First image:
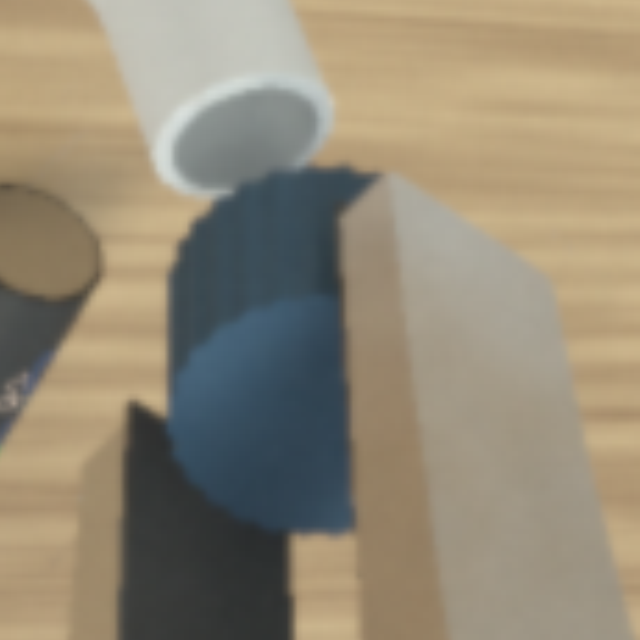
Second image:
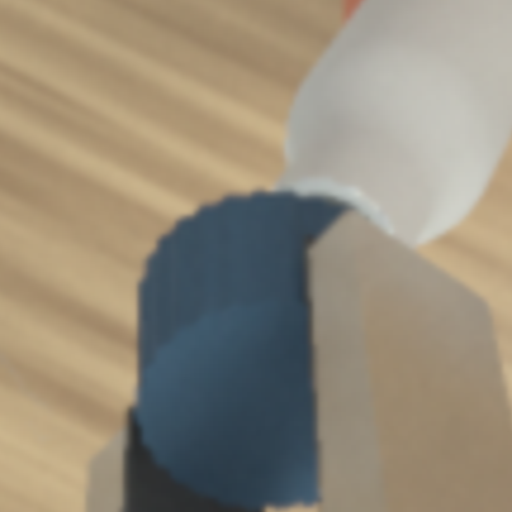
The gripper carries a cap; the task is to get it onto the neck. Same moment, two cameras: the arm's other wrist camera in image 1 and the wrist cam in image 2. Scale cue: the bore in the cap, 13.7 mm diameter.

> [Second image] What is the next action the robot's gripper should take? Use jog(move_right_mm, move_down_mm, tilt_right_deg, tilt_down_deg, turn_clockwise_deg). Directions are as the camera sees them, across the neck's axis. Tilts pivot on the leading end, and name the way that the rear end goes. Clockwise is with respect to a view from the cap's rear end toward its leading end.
jog(1.3, 1.3, -16, -15, 0)
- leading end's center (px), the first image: (319, 286)
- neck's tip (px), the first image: (245, 139)
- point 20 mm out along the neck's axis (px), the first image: (344, 394)
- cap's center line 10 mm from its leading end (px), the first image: (326, 394)
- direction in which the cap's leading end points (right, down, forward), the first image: [0.00, -0.60, 0.80]
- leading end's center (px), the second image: (268, 295)
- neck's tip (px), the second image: (321, 254)
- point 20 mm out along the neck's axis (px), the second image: (255, 364)
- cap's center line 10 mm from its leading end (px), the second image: (272, 388)
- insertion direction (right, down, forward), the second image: [0.28, -0.36, 0.89]
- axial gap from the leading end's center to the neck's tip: 11 mm
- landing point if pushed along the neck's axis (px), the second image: (305, 237)
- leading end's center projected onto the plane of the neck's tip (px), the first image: (265, 147)
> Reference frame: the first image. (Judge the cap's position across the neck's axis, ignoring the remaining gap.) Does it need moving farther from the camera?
No.
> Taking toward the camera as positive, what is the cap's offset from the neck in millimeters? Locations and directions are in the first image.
-2 mm
